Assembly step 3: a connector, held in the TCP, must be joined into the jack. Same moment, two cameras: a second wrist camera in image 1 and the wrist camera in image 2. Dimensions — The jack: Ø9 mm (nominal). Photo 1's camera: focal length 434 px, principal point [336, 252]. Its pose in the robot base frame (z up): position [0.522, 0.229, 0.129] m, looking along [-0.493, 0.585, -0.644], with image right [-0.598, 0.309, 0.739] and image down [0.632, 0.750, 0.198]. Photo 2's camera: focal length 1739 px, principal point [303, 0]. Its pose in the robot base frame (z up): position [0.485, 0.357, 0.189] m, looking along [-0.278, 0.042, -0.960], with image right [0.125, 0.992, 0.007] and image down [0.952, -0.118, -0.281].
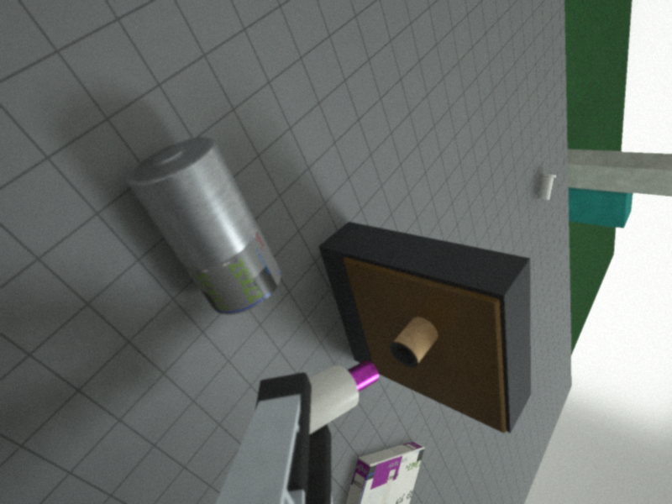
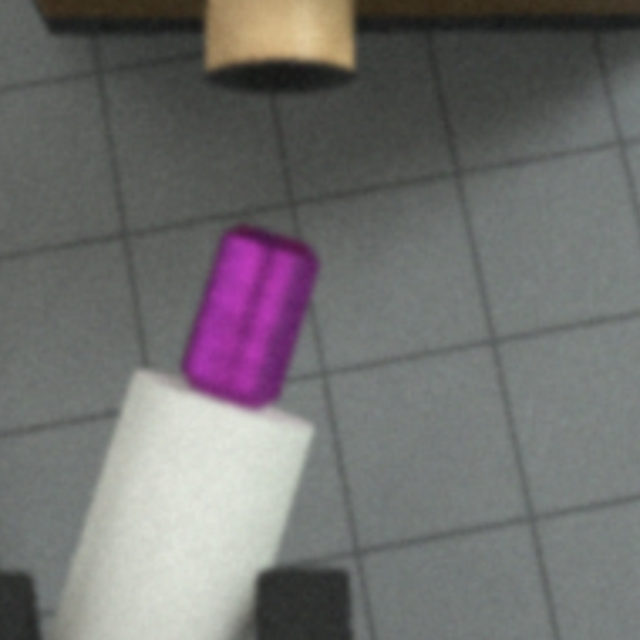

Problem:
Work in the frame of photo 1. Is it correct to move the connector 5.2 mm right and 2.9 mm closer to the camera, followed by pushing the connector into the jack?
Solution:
Not yet. Swing the connector's tail end 16° right and 11° farther from the camera, pivoting on its tip. Then make that move, and push it straight in.
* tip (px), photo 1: [372, 370]
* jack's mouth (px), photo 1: [403, 354]
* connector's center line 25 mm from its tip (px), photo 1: [318, 400]
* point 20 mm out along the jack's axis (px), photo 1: [372, 393]
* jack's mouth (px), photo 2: [280, 76]
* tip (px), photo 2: [276, 233]
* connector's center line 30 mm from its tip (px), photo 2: [163, 594]
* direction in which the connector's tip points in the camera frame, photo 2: [0.30, -0.94, 0.15]
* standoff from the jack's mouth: 11.9 mm
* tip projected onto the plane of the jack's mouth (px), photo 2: [275, 93]
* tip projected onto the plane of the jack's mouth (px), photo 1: [390, 348]
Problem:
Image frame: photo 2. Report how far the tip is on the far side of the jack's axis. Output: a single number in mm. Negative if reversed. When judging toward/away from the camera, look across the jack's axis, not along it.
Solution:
5.9
